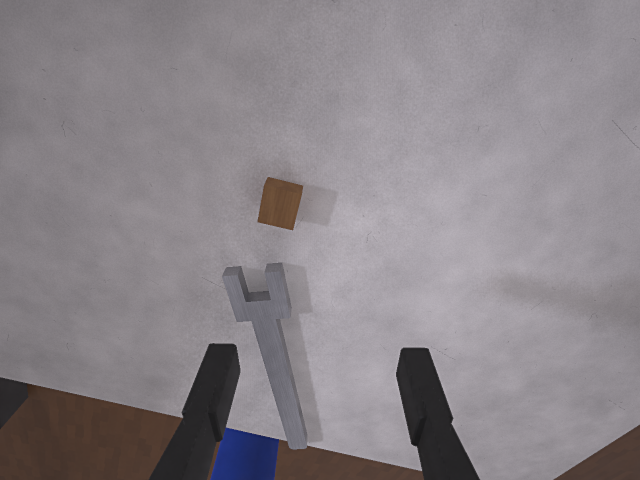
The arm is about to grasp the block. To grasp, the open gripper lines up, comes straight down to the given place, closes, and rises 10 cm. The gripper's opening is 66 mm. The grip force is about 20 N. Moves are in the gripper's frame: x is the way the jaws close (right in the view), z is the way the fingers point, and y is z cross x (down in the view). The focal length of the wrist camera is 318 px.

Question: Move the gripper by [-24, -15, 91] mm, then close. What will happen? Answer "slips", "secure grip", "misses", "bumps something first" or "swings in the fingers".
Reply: secure grip

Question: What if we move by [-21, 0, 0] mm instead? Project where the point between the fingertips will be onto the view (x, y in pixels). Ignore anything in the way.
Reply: [268, 358]

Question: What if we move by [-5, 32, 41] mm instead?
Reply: [309, 338]
